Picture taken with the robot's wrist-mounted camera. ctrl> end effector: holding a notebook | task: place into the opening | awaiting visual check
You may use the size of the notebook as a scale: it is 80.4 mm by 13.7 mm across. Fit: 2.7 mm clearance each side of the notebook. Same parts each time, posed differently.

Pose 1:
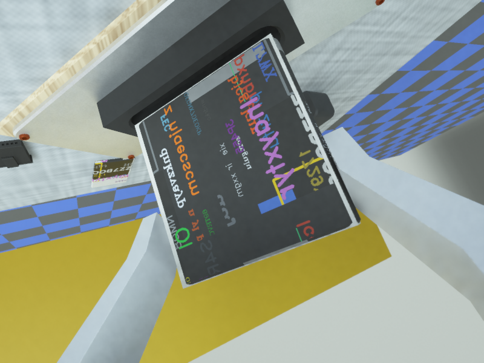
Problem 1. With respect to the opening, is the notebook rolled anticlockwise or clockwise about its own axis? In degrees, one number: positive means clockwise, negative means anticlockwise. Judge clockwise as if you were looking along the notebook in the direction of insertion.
0
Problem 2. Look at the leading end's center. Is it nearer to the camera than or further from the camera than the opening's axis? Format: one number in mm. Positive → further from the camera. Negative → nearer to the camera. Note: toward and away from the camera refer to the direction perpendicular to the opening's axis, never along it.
-2
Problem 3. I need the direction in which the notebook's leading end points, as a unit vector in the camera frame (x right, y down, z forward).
[-0.34, -0.91, 0.24]

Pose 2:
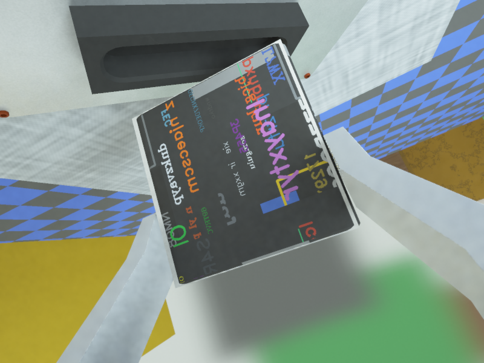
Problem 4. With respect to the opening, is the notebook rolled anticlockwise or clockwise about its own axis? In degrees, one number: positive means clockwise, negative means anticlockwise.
-38
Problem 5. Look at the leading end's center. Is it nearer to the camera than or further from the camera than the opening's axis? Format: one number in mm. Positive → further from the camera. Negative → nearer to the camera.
6
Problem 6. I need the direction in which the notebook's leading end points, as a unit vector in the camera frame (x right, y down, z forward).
[-0.31, -0.92, 0.24]

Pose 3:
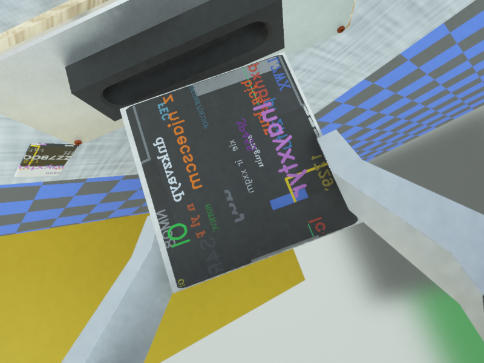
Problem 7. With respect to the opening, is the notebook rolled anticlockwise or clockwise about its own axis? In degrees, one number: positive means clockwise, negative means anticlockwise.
8
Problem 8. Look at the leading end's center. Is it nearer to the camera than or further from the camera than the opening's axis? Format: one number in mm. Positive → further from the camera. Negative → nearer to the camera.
-1
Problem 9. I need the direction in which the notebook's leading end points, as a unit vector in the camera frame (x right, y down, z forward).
[-0.34, -0.91, 0.24]

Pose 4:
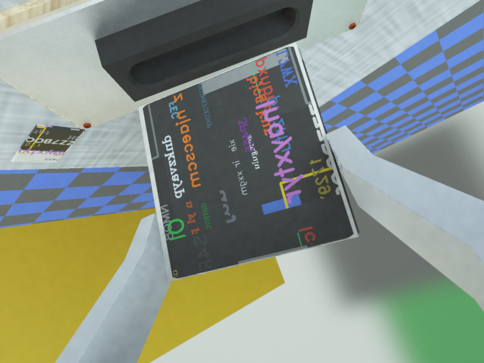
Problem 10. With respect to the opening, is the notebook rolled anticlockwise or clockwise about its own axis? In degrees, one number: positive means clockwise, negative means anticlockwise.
-13
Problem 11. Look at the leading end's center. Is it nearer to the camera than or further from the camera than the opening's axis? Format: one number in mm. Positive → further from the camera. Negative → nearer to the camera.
-2
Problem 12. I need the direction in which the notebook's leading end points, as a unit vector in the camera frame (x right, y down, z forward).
[-0.23, -0.95, 0.23]

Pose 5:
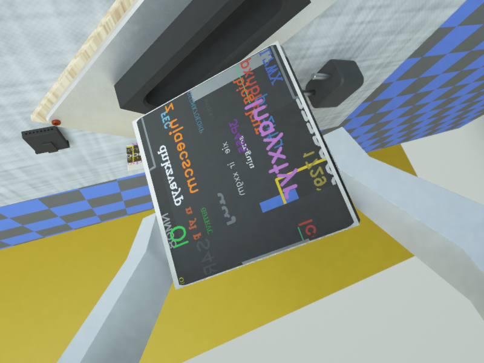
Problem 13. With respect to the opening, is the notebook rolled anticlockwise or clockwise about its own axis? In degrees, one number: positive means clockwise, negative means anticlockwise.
16
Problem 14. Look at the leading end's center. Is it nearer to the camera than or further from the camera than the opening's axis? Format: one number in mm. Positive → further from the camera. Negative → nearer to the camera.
3
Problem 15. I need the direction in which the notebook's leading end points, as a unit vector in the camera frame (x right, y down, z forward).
[-0.32, -0.91, 0.27]

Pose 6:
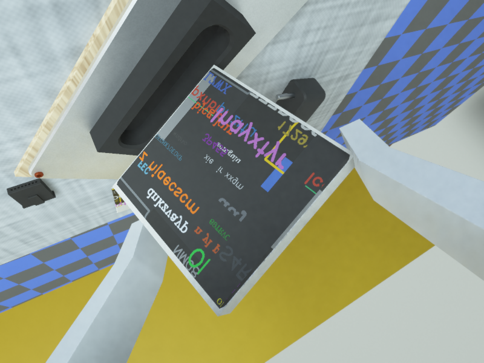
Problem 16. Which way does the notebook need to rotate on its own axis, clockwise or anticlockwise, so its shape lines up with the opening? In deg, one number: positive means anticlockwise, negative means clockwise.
20
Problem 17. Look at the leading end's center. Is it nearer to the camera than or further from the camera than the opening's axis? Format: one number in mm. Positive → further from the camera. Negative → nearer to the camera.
4
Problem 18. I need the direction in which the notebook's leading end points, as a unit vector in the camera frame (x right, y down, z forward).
[-0.67, -0.58, 0.46]

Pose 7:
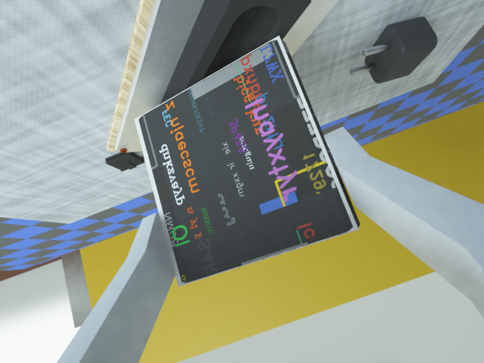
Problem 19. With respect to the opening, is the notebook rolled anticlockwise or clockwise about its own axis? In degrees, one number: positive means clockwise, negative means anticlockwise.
36
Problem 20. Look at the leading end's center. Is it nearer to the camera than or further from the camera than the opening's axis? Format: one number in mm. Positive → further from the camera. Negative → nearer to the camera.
-4
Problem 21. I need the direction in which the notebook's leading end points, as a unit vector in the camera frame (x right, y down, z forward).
[-0.31, -0.93, 0.22]

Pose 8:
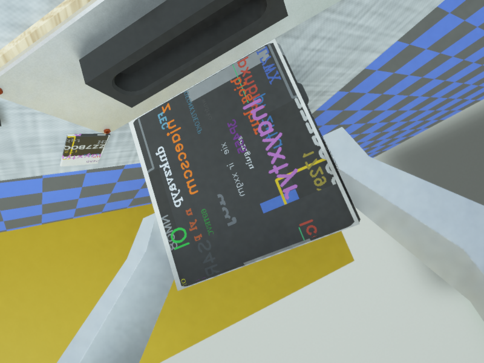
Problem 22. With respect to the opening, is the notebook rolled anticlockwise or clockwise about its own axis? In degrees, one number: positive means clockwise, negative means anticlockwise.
0
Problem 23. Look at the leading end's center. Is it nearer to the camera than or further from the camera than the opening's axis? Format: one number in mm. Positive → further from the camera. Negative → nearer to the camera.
0
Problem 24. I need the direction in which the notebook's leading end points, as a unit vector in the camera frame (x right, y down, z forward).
[-0.34, -0.91, 0.24]
